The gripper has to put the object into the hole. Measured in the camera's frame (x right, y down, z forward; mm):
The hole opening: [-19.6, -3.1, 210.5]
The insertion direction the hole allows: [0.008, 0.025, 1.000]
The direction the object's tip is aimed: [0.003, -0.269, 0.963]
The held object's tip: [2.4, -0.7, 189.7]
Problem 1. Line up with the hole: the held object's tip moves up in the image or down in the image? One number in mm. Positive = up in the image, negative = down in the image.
2.9
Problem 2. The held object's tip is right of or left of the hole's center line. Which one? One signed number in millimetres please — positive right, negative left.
22.1
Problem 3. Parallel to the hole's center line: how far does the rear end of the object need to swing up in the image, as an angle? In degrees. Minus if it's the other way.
17
